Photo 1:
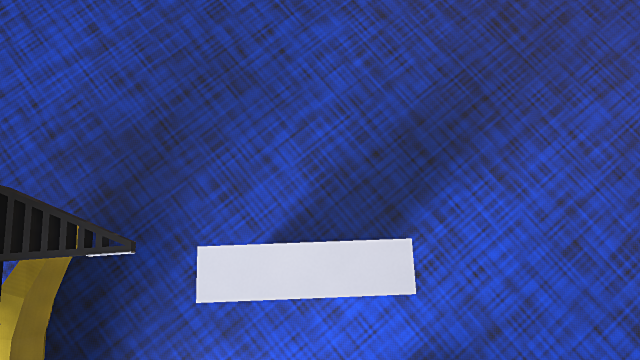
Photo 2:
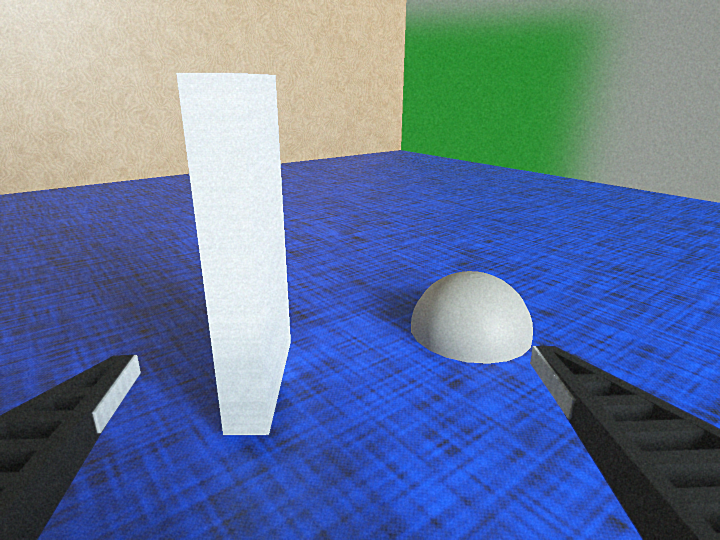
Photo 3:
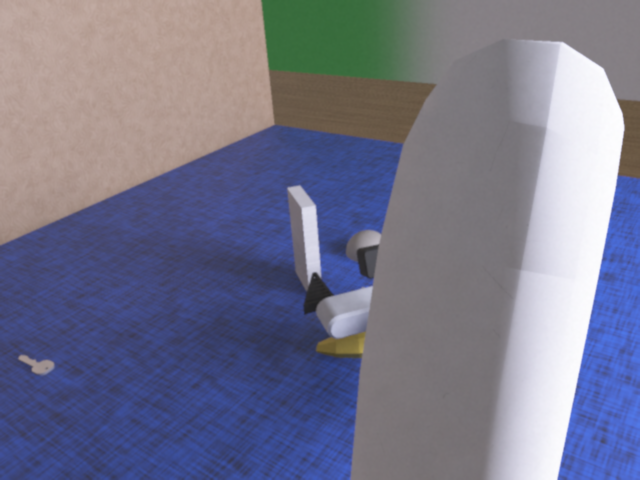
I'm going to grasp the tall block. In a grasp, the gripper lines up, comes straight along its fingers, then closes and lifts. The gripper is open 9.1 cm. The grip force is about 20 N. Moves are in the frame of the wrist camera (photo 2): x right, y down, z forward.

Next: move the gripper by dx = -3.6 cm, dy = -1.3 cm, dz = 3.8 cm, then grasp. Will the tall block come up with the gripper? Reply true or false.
false

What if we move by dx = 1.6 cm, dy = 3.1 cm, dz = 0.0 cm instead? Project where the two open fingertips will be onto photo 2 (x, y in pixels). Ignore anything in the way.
[211, 498] and [600, 484]
